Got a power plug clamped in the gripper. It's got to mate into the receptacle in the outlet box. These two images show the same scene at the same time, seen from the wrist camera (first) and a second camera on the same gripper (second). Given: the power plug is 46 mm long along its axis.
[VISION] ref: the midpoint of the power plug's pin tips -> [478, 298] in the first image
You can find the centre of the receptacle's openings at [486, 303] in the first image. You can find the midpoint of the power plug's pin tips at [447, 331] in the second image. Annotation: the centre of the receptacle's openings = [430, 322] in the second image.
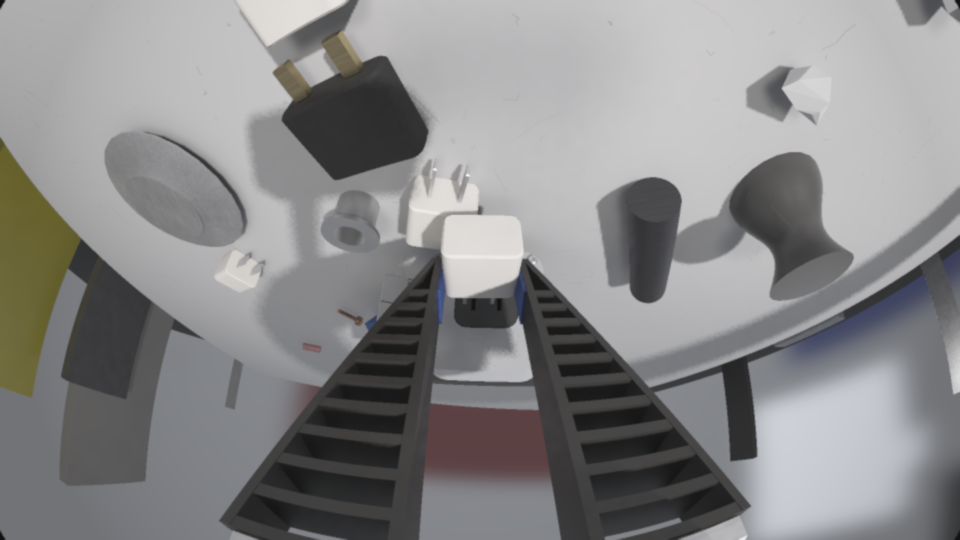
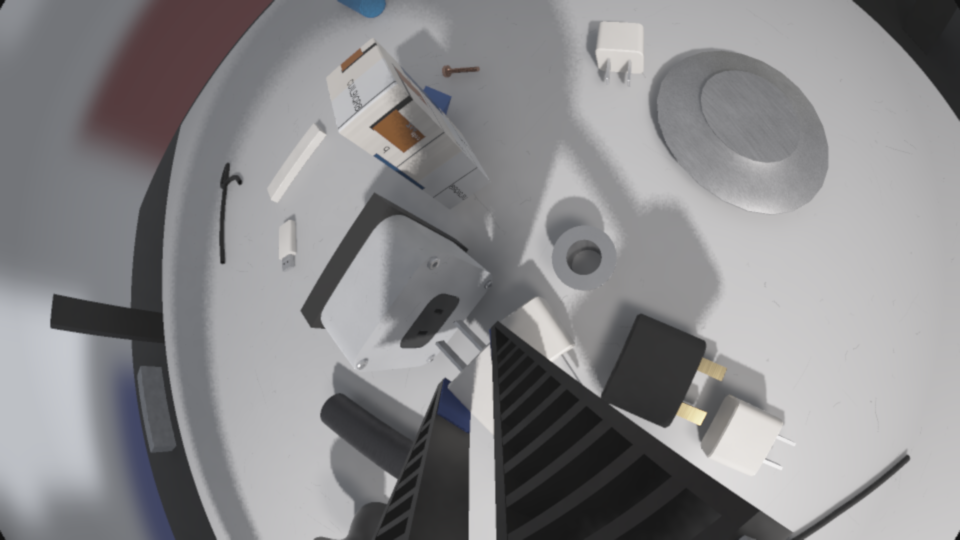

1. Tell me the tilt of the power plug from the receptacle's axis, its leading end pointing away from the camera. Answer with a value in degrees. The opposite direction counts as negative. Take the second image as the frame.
-8

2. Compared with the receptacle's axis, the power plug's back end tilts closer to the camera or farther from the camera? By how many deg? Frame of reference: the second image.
Farther, 8°
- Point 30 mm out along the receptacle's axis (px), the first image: [483, 275]
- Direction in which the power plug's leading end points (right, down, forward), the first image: [-0.03, 0.57, 0.82]
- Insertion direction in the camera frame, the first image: [0.05, 0.48, 0.88]
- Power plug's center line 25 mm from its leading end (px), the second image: [488, 373]
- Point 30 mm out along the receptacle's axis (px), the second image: [477, 368]
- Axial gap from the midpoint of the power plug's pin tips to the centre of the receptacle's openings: 10 mm
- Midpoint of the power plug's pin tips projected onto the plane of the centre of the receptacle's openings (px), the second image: [432, 316]
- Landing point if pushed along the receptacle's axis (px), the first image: [479, 306]
